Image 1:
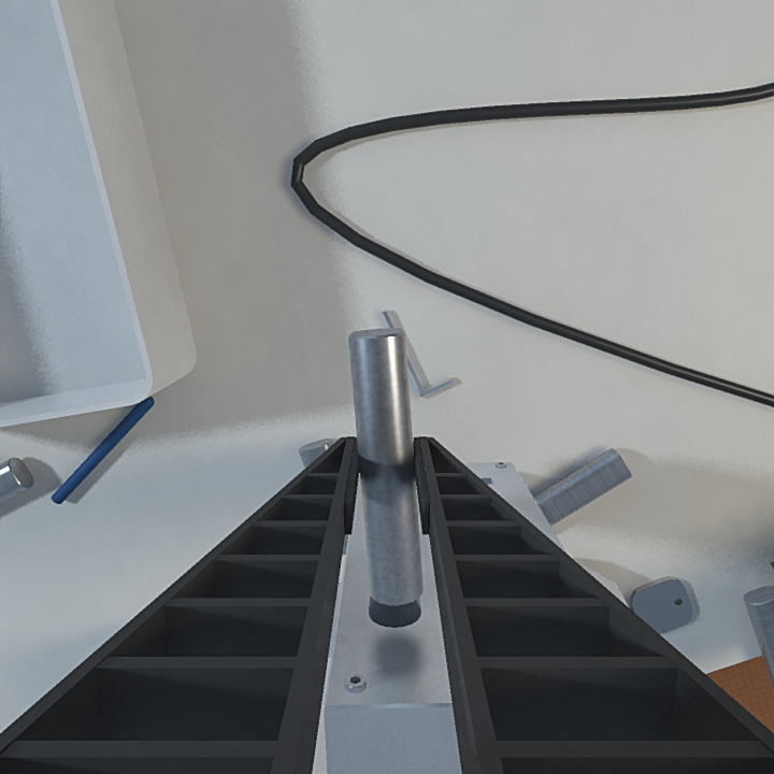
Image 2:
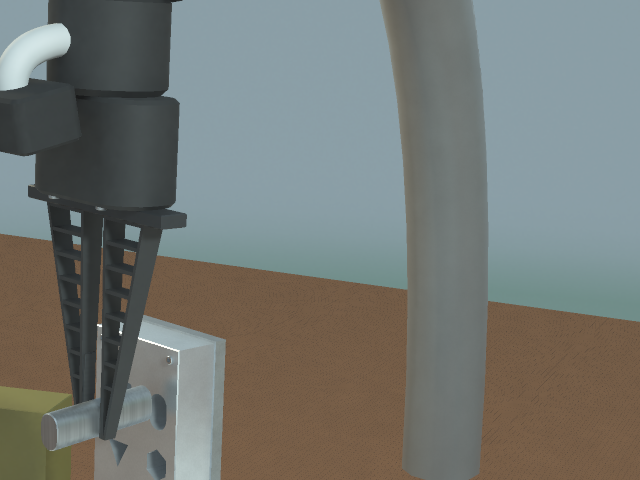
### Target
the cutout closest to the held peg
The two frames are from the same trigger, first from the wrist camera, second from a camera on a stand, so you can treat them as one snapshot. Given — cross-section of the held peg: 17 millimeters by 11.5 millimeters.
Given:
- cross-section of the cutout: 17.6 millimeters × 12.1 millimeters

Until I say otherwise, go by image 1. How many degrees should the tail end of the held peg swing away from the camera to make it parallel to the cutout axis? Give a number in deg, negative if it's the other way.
-2
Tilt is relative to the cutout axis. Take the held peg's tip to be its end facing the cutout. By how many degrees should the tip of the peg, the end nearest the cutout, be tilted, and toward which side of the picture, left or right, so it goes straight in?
3° to the left
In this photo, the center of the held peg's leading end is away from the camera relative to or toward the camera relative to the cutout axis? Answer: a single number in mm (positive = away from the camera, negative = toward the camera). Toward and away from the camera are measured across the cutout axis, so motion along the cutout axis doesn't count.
-6.0
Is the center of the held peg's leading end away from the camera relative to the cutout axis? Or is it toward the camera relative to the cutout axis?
Toward
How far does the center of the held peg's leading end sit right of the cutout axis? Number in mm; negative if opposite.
0.5
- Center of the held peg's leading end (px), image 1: (396, 586)
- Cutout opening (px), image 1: (394, 605)
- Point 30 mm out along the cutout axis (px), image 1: (392, 483)
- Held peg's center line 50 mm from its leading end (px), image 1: (379, 361)
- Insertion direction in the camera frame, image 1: [0.02, 0.98, 0.21]
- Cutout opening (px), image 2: (157, 412)
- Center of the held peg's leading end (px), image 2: (144, 402)
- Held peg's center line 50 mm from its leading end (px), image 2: (59, 429)
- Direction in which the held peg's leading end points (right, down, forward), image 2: [0.64, -0.14, 0.76]
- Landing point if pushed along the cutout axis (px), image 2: (157, 399)
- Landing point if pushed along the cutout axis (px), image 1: (397, 620)
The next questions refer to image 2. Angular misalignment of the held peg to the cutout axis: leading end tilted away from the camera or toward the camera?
Away
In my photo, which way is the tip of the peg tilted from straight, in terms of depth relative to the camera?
Away from the camera
